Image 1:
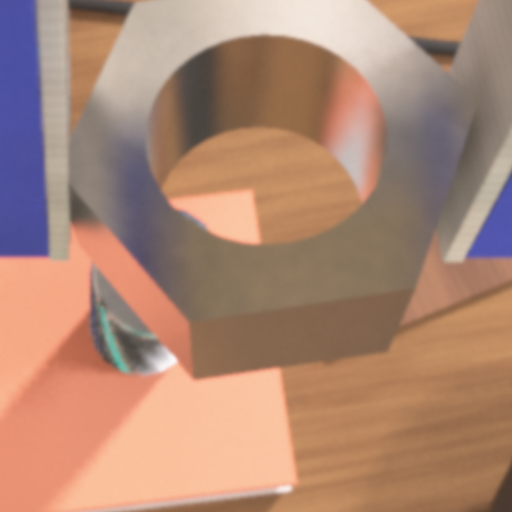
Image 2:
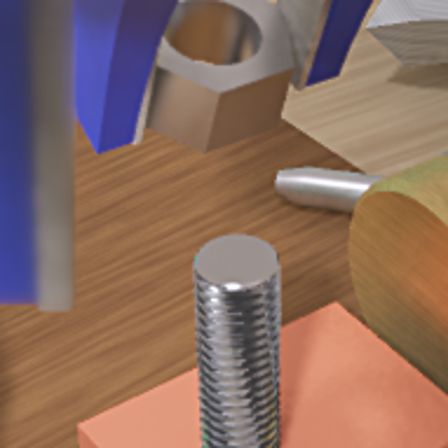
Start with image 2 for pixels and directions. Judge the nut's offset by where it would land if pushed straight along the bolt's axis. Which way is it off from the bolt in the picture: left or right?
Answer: Left
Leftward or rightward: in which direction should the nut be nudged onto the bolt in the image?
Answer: Rightward
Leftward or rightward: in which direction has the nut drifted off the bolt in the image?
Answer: Leftward
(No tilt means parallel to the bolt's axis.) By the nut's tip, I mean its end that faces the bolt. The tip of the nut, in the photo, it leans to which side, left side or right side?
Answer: left
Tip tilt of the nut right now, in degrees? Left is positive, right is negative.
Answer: +11.2°
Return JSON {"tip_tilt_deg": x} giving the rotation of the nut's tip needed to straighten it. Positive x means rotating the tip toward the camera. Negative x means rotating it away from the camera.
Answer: {"tip_tilt_deg": 8.1}
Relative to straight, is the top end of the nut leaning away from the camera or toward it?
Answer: It leans 8.1 degrees toward the camera.
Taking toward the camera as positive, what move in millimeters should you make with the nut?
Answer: -0.8 mm
